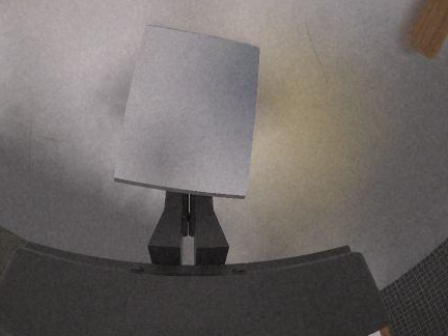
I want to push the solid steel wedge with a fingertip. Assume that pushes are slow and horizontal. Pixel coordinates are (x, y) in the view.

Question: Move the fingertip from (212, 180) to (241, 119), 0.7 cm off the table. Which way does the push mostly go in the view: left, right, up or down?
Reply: up

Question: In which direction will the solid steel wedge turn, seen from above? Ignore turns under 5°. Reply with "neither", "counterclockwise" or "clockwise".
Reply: counterclockwise
